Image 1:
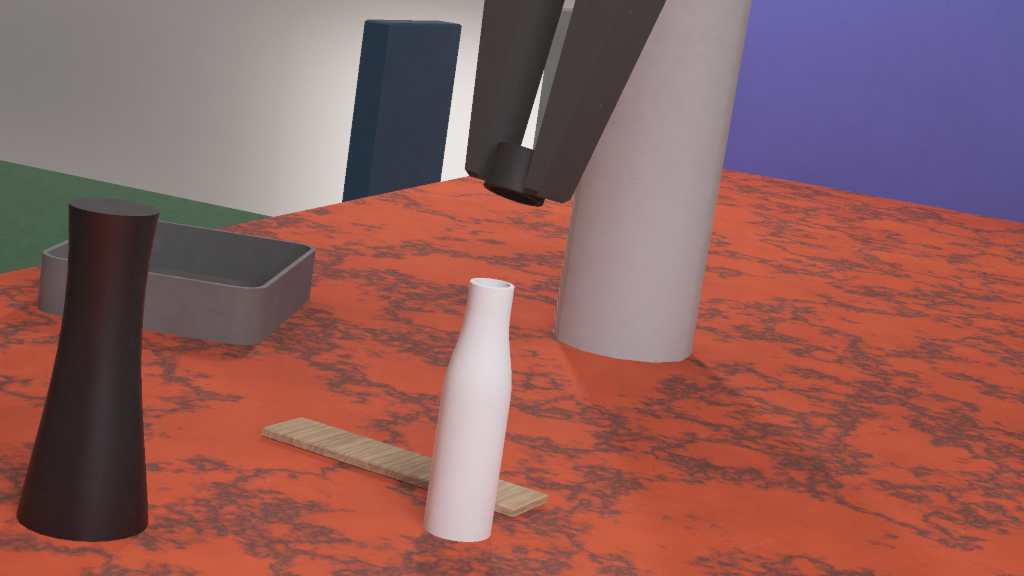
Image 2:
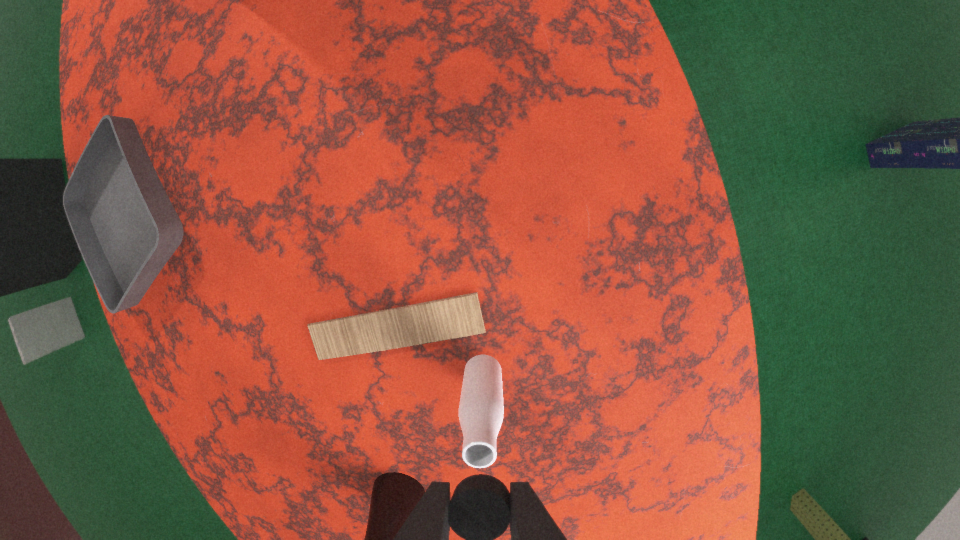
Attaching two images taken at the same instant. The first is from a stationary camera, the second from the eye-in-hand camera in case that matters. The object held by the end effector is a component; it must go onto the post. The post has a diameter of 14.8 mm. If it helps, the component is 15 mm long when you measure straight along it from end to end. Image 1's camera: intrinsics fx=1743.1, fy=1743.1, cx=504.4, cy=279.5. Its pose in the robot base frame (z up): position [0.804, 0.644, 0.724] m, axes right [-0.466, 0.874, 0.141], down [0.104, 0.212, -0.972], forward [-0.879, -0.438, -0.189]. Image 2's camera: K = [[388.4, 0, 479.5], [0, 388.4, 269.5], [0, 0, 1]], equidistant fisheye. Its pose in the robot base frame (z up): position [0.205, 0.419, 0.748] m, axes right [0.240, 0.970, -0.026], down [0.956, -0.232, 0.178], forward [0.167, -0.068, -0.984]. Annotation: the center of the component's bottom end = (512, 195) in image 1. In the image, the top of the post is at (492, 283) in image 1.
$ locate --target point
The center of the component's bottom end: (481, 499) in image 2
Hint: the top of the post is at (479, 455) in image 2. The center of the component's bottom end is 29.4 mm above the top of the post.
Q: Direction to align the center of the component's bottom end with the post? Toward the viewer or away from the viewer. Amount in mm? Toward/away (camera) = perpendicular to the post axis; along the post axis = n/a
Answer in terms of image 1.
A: Toward, 0.5 mm
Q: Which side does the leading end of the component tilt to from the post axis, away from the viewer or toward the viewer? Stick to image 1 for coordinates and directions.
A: Toward
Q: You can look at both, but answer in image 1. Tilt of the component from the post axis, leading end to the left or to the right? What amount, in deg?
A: Left, 10.9 degrees
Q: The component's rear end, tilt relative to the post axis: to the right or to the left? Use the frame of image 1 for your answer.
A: Right
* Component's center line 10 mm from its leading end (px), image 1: (522, 167)
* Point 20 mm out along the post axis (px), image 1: (500, 223)
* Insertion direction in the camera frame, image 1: [-0.14, 0.97, 0.19]
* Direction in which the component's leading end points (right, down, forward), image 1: [-0.32, 0.94, -0.11]
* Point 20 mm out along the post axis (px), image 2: (477, 486)
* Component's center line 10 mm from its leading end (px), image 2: (479, 510)
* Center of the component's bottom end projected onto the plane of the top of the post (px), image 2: (483, 451)
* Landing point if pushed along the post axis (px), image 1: (500, 283)
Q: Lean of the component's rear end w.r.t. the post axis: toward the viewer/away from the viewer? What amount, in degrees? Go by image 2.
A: Toward, 20.2 degrees
